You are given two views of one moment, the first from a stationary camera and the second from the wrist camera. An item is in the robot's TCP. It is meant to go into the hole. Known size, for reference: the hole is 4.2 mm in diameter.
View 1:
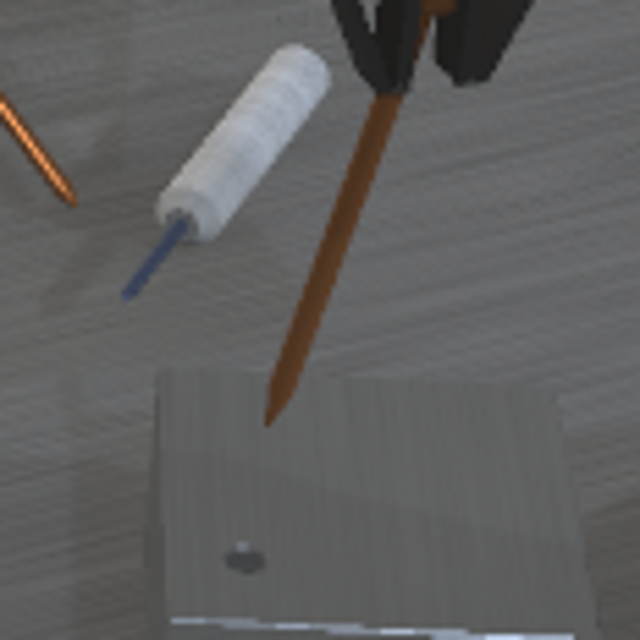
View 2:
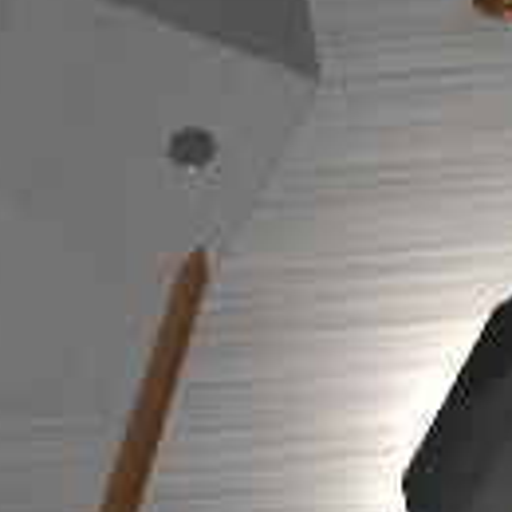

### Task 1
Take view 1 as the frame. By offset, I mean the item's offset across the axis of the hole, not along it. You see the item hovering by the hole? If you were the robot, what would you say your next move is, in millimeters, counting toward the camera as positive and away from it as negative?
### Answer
-1.5 mm
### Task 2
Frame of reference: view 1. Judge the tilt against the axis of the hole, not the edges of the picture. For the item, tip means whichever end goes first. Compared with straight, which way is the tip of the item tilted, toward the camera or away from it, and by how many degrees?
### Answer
Toward the camera, 4°
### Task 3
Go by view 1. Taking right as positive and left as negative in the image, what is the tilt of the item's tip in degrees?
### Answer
-12°
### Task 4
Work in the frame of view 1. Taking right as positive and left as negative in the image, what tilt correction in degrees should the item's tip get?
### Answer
12°
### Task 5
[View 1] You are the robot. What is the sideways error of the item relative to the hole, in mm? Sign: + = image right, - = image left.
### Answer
+0.8 mm
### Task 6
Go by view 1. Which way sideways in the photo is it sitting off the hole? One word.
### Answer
right
